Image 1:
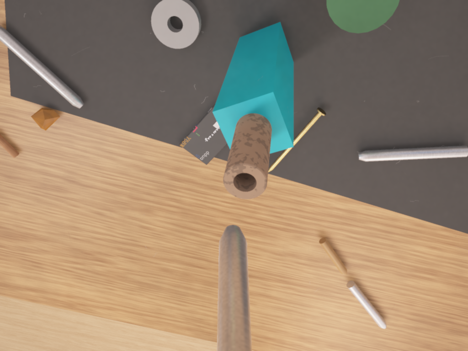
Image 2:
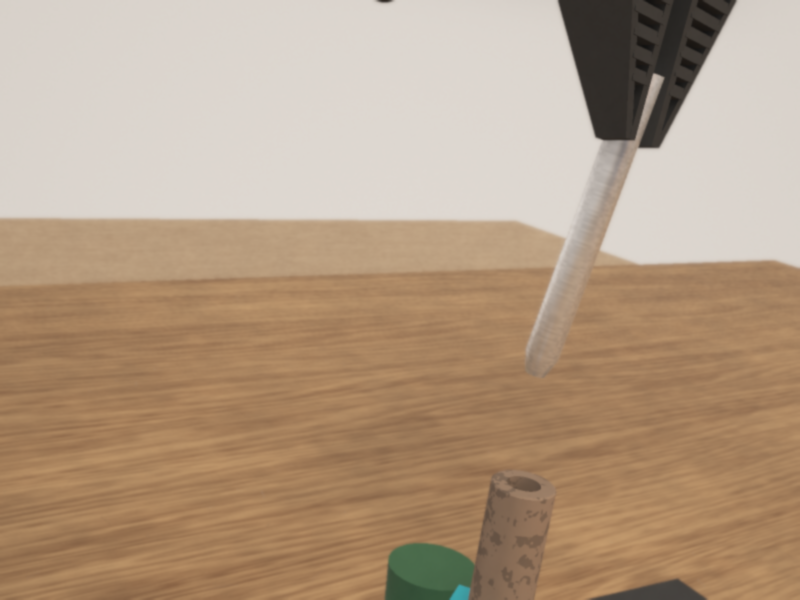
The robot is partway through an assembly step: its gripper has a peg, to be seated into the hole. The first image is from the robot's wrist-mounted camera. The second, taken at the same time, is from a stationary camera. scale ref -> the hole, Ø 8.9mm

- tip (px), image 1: (232, 230)
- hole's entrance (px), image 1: (244, 182)
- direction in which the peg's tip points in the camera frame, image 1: [-0.01, -0.66, 0.75]
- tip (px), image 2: (534, 373)
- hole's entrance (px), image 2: (523, 483)
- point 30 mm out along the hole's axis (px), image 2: (545, 373)
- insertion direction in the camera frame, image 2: [-0.15, 0.95, 0.26]
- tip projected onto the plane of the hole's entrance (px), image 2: (513, 480)
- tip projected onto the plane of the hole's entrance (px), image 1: (242, 176)
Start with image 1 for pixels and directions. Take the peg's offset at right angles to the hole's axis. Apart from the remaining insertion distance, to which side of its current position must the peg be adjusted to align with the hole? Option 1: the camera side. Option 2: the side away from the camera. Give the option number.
2
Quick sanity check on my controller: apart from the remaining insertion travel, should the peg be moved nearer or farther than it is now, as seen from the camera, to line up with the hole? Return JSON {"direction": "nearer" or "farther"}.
{"direction": "farther"}
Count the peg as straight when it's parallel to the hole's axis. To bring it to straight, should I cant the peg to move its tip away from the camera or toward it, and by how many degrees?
Tip away from the camera, 5°
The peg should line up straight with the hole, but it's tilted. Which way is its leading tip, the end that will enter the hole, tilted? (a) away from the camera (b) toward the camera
b
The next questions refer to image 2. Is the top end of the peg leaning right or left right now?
Right
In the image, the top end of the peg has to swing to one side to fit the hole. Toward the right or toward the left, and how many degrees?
Toward the left, 9°
